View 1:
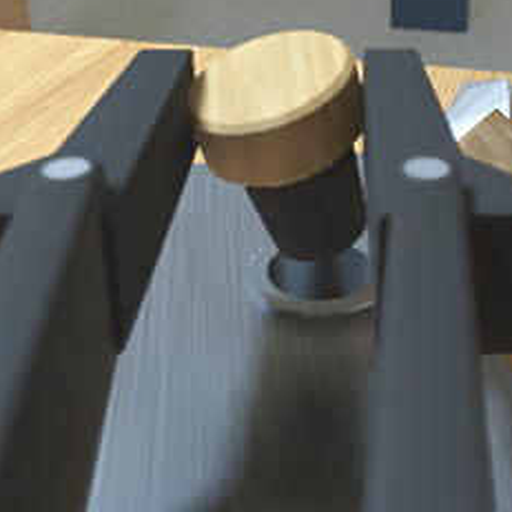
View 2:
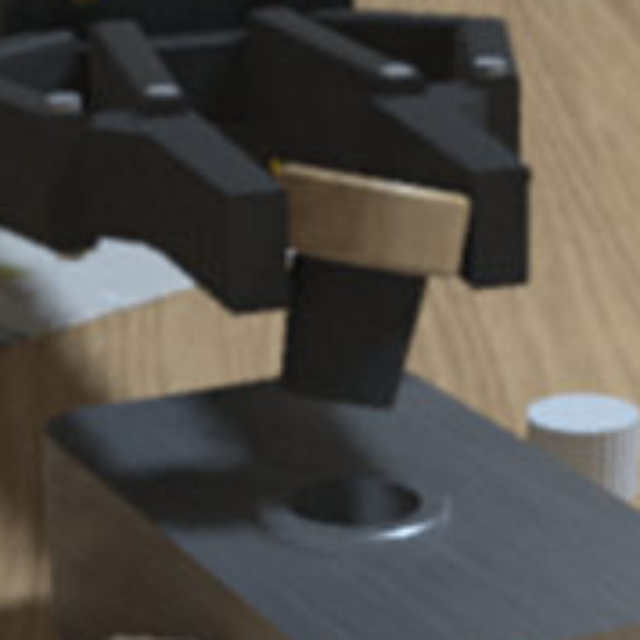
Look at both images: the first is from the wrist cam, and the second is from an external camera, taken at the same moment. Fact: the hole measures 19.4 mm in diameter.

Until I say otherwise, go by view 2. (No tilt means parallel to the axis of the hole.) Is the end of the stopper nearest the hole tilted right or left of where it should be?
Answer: left
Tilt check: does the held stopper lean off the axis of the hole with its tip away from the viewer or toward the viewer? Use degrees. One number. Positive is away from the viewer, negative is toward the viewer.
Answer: -15
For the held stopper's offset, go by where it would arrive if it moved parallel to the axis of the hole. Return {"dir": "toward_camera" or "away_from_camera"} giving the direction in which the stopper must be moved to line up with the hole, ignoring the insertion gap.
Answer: {"dir": "toward_camera"}
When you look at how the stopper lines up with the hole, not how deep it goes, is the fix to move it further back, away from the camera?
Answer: No
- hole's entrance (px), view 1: (320, 268)
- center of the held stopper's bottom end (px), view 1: (320, 225)
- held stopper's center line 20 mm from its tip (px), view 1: (286, 131)
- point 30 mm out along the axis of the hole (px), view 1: (319, 116)
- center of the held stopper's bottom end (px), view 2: (335, 398)
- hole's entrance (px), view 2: (353, 501)
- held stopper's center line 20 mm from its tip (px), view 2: (362, 257)
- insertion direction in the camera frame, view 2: [0.02, 0.91, 0.42]
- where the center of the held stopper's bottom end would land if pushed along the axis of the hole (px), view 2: (336, 485)
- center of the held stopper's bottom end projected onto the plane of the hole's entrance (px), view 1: (321, 291)
